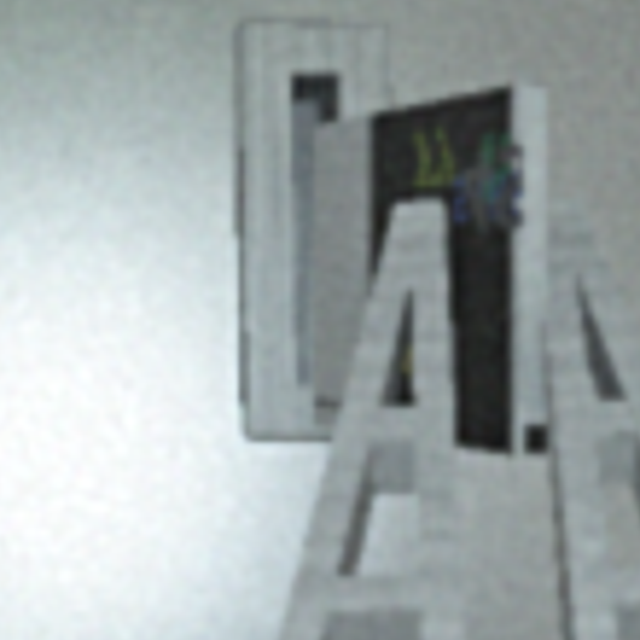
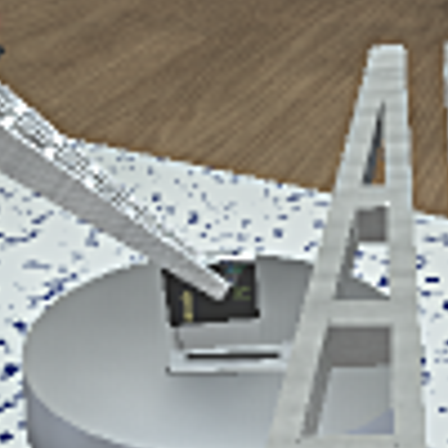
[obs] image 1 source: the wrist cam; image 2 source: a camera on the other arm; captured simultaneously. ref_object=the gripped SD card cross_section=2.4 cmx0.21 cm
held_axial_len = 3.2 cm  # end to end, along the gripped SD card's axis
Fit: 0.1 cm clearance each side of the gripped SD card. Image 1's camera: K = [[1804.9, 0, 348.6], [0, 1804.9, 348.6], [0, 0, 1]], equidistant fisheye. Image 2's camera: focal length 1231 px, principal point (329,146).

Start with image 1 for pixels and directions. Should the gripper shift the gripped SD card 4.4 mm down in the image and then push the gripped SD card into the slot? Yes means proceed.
No. That move goes the wrong way. Swing the gripped SD card's rear end 16° left and 4° up in the image, pivoting on its leading end. Move the gripped SD card 4.4 mm up in the image. Then push it straight in.
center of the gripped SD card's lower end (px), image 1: (324,276)
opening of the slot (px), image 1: (318,227)
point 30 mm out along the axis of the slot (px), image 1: (385,169)
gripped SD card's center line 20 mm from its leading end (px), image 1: (445,272)
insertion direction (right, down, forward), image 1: [-0.16, 0.06, 0.98]
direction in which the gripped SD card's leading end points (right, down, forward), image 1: [-0.44, -0.02, 0.90]
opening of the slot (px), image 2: (233,356)
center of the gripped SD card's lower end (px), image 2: (217,345)
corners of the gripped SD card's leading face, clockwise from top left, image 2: (173,347), (260,338), (261,344), (173,352)
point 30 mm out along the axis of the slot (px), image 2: (233,257)
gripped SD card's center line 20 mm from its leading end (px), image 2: (211,293)
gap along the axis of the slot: 3.4 mm
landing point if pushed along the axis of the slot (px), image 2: (217,356)
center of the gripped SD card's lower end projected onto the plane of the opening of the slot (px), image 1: (317,280)
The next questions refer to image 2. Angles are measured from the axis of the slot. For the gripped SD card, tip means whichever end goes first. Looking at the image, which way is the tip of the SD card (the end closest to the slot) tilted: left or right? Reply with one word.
right
